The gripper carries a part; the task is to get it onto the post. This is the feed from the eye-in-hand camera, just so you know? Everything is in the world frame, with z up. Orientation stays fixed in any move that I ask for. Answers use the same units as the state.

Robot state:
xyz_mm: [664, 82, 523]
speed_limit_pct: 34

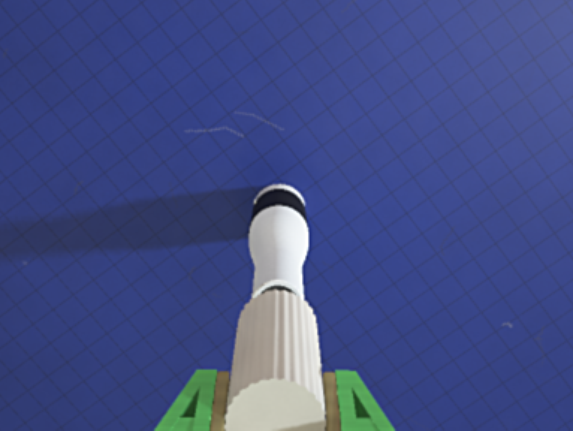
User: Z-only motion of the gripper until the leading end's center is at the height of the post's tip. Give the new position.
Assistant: [664, 82, 515]
